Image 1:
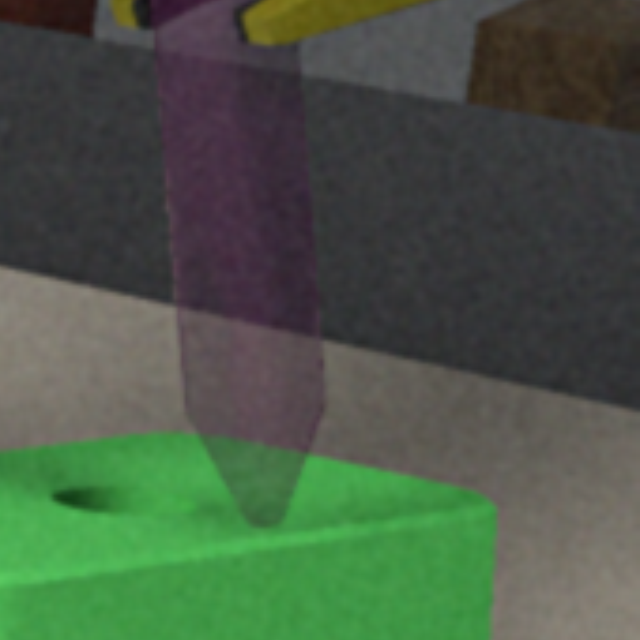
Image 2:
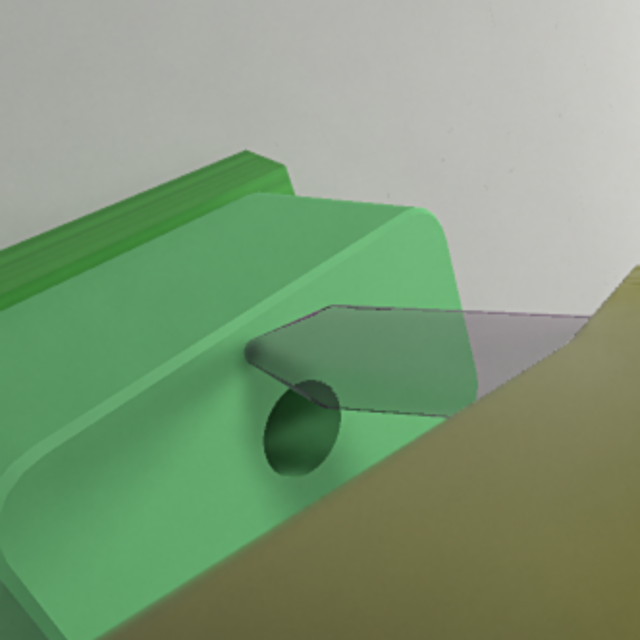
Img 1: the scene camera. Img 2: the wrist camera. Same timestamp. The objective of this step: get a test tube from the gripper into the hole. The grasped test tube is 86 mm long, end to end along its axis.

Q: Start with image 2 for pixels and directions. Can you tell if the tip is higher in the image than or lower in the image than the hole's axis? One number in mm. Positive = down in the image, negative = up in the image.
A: -10.7
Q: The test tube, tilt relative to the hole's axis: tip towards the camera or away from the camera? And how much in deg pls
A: 7° towards
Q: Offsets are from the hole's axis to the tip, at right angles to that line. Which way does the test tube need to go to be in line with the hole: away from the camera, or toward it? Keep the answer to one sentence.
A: It needs to go away from the camera.
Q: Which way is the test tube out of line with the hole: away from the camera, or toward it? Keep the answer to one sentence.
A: It is out of line toward the camera.
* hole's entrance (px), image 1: (124, 501)
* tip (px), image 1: (264, 522)
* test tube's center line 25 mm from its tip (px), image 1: (248, 326)
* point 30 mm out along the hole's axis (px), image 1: (134, 265)
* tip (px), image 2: (253, 351)
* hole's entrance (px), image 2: (304, 428)
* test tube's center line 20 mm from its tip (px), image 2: (364, 358)
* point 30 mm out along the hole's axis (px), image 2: (444, 462)
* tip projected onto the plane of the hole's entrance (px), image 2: (251, 351)
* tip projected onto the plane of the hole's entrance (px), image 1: (264, 526)
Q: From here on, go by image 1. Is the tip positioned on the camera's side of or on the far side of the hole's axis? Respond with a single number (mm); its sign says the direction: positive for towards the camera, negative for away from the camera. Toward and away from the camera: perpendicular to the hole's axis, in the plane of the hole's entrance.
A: +10.2
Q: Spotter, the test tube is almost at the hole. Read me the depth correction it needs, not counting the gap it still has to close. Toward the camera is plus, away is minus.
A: -10.2 mm
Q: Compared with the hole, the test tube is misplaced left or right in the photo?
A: Right
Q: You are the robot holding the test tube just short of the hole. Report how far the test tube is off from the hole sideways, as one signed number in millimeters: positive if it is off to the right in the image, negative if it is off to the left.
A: +16.7 mm
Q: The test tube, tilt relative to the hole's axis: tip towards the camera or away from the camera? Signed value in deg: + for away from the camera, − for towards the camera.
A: +7
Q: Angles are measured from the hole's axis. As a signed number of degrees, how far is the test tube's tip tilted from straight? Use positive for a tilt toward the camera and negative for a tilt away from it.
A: -7°
